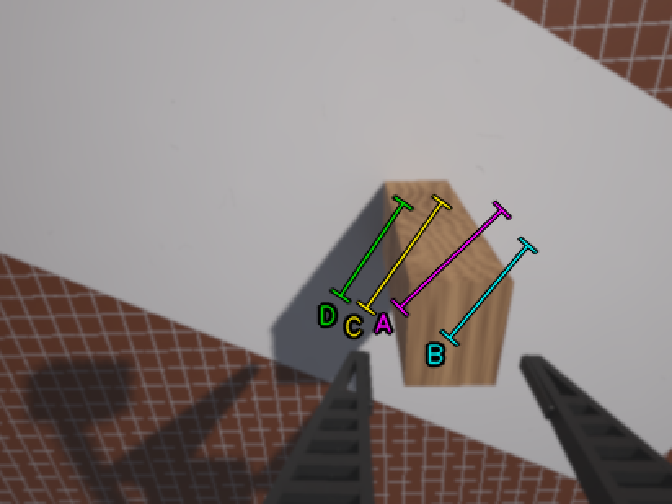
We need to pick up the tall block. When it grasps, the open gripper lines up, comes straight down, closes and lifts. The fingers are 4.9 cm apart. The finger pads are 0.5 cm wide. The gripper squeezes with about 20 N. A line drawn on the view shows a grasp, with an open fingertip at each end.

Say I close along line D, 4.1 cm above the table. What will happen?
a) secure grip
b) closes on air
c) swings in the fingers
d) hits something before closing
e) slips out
e
